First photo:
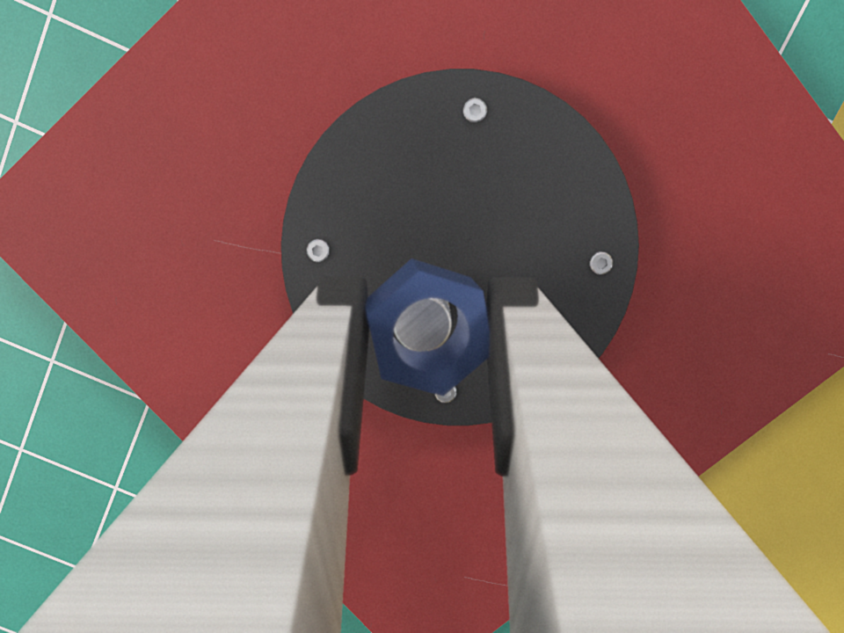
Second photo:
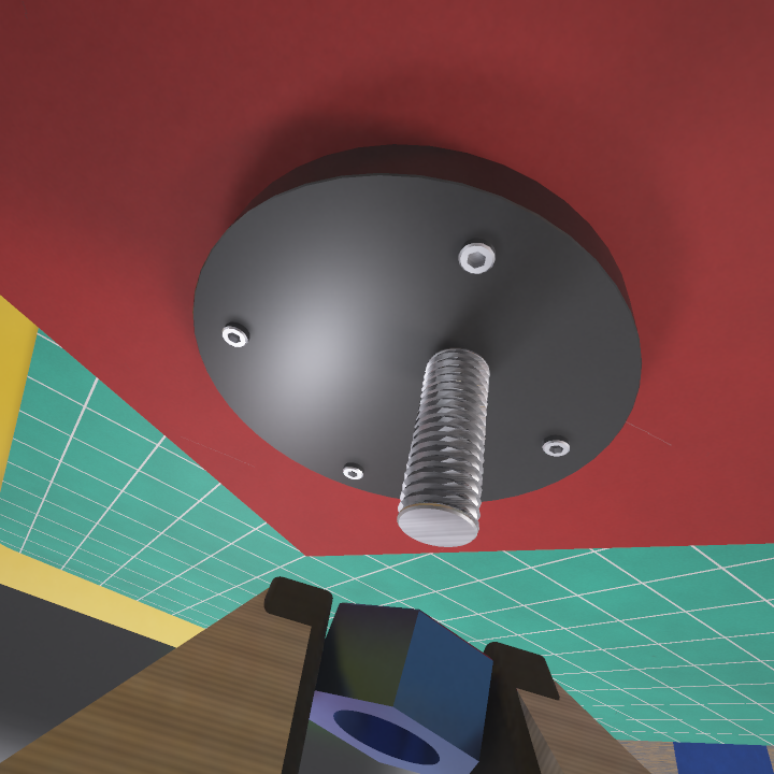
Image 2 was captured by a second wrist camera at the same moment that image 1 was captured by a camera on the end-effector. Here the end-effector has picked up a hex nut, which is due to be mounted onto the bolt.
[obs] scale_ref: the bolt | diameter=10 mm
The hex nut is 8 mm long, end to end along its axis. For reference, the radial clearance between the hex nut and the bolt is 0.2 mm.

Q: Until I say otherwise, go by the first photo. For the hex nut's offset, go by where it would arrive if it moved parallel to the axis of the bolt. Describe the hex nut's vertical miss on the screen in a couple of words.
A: Too far up
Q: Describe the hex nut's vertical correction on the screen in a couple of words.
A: Move it down
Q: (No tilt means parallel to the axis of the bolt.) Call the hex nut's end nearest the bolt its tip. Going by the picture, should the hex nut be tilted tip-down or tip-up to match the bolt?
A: tip-down
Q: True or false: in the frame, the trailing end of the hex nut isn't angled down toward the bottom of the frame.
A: False
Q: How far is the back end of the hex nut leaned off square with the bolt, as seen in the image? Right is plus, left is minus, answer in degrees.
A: 8°
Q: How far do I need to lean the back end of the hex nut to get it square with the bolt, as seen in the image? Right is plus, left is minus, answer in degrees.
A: -8°
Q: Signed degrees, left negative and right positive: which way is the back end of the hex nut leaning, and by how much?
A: +8°
